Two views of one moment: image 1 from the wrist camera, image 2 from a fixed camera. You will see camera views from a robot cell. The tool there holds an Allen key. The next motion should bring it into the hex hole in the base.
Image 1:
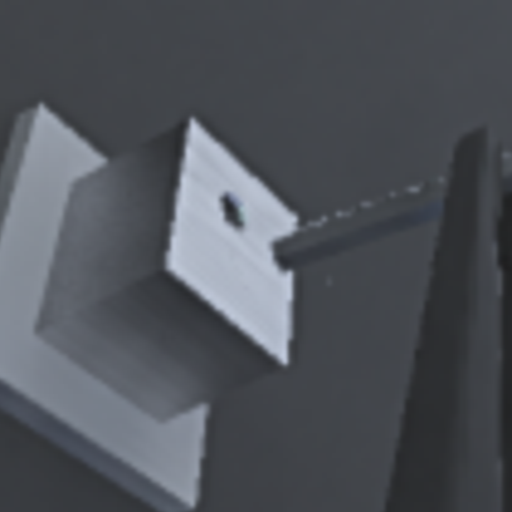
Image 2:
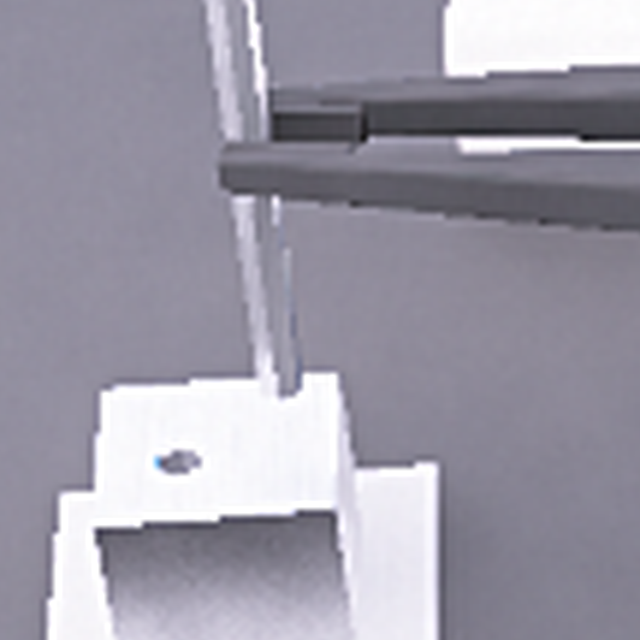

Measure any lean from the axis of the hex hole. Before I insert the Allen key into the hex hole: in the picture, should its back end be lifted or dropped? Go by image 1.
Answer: Lifted

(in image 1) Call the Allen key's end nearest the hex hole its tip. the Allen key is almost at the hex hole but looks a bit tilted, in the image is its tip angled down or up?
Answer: its tip is angled up.

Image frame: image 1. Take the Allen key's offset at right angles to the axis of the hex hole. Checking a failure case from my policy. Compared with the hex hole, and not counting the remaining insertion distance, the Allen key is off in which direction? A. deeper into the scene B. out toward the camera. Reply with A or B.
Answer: B

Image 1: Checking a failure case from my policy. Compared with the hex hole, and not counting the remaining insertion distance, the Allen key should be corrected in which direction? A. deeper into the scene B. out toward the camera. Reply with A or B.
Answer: A

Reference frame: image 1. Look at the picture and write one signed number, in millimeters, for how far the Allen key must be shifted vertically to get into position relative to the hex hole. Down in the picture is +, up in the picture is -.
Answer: -9 mm

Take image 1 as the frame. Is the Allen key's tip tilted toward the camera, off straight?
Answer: Yes.
